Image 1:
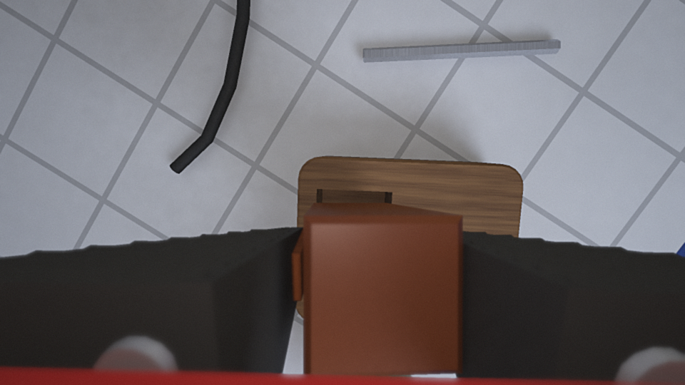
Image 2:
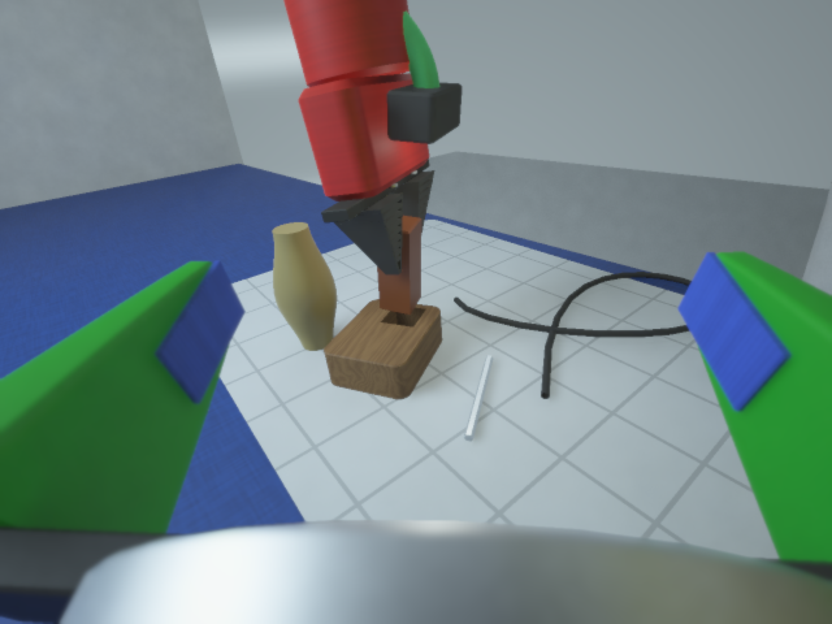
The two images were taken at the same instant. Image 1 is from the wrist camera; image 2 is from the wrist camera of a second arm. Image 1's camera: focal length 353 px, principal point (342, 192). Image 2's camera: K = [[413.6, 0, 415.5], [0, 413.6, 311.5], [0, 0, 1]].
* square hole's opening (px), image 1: (352, 227)
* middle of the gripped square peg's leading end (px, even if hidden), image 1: (350, 238)
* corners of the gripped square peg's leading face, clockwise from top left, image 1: (317, 206), (382, 206), (382, 270), (317, 271)
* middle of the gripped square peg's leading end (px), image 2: (400, 303)
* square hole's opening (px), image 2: (403, 315)
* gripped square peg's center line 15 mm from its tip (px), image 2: (400, 286)
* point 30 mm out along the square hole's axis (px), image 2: (399, 278)
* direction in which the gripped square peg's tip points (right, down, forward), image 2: [0.00, 0.80, 0.60]
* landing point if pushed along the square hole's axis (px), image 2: (402, 314)
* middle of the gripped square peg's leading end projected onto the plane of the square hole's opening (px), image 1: (350, 232)

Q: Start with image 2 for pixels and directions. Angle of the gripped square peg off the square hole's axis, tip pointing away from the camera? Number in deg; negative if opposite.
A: +7

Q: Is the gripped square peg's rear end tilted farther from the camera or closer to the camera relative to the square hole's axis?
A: closer

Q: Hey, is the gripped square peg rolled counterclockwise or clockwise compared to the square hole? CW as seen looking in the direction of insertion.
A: counterclockwise

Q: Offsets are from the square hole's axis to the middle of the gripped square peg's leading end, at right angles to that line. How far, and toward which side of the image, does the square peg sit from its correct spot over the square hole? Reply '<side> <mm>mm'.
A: left 1.1mm

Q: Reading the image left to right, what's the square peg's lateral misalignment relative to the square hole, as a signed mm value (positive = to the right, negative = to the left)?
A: -1.1 mm

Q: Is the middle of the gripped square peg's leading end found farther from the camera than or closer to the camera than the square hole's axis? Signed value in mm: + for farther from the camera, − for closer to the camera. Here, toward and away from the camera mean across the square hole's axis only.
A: +1.5

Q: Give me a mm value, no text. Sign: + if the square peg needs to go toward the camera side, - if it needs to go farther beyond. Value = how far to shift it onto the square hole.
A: 1.5

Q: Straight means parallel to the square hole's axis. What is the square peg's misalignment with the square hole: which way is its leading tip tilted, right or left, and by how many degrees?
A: Left, 4 degrees
